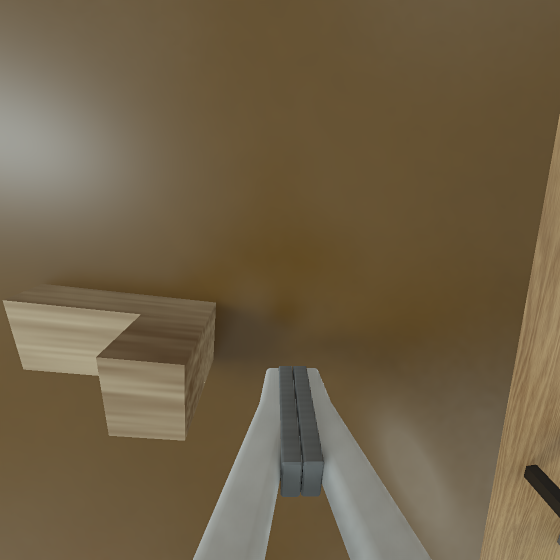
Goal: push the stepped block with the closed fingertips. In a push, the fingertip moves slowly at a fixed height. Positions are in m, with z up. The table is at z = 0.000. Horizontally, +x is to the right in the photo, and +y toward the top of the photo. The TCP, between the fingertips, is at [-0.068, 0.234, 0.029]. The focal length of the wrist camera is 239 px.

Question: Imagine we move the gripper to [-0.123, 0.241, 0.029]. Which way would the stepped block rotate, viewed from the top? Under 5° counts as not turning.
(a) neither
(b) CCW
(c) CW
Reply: a

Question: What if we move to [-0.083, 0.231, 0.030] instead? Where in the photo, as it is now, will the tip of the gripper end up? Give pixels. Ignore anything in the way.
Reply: [255, 388]

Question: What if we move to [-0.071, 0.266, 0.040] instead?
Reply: [285, 326]

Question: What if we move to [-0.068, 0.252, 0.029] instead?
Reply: [292, 342]

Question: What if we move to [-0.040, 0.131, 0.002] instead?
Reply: [327, 467]

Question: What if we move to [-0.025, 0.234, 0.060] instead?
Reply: [441, 454]
